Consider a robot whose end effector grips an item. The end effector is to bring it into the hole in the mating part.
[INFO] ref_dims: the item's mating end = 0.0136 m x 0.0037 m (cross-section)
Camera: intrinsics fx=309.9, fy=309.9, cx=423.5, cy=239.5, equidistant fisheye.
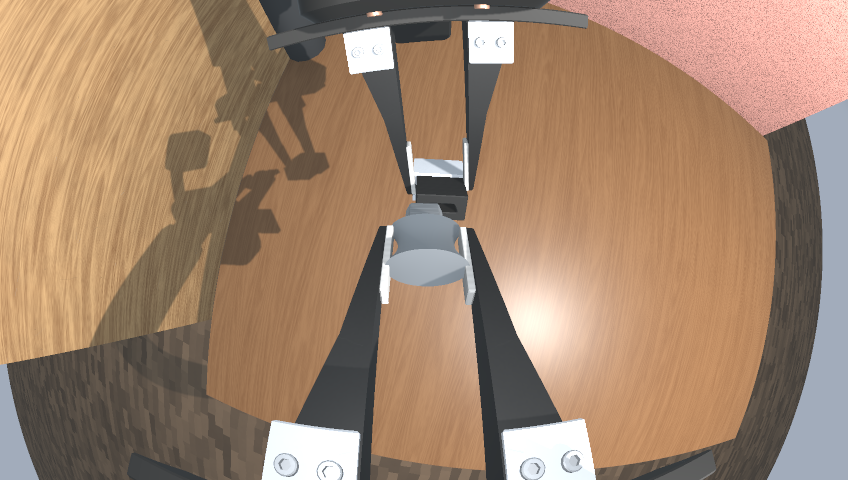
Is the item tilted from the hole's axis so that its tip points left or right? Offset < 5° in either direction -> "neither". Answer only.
neither
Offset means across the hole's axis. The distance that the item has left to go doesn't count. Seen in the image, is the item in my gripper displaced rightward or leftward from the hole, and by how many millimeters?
Leftward, 7 mm
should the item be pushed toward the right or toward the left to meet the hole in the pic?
toward the right
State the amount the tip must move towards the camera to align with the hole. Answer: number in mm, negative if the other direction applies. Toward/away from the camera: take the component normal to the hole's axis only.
-13
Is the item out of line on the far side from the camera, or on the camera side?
On the camera side, 13 mm.
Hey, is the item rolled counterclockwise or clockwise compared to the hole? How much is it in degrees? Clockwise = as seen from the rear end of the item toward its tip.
counterclockwise, 1°
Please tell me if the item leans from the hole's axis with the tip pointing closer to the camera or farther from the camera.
farther
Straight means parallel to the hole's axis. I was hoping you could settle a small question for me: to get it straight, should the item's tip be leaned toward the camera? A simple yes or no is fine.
Yes
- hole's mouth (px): (441, 208)
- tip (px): (424, 207)
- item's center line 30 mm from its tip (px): (426, 251)
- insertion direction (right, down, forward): [-0.02, -0.61, 0.79]
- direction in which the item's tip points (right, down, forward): [-0.03, -0.52, 0.85]
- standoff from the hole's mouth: 19 mm
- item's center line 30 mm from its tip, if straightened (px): (425, 260)
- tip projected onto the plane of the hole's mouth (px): (423, 184)
